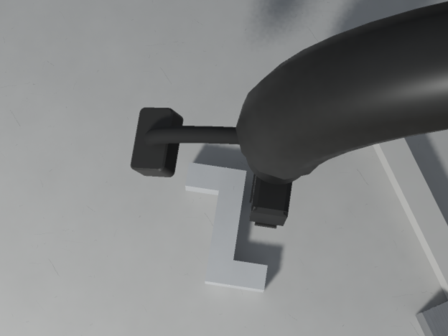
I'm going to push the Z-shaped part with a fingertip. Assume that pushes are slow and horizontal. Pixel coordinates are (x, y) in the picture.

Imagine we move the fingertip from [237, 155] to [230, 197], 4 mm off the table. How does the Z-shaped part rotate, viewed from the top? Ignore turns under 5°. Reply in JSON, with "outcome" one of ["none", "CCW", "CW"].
{"outcome": "none"}
